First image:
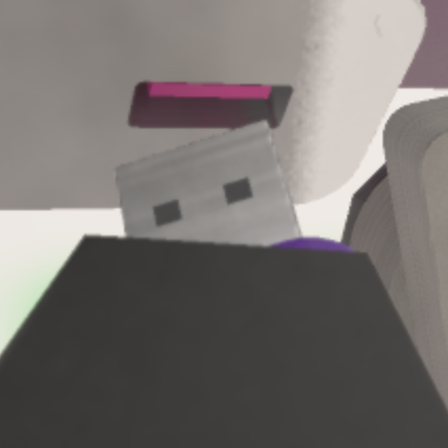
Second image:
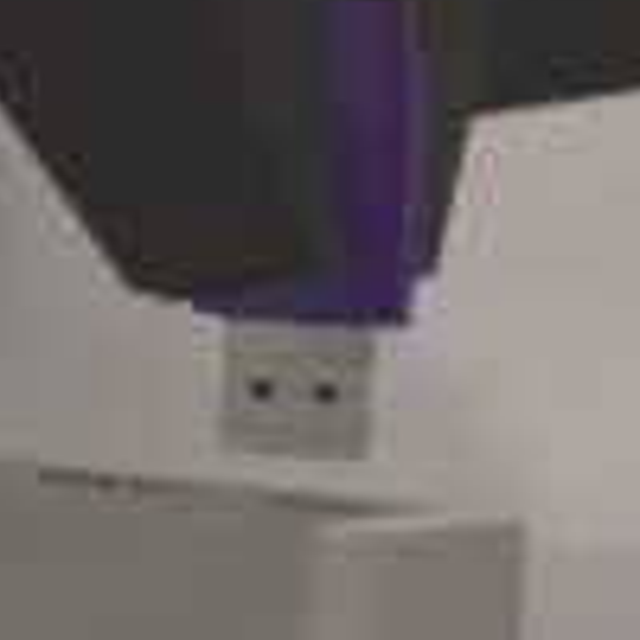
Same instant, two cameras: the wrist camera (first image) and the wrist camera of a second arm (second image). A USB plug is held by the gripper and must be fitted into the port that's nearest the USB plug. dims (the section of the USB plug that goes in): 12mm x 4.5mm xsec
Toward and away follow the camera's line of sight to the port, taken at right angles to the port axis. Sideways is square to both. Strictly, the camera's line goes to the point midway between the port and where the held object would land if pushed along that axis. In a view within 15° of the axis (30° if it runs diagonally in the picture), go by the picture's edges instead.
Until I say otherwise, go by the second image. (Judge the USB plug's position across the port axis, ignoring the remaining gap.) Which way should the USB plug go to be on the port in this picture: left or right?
right

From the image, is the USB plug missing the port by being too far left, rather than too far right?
Yes
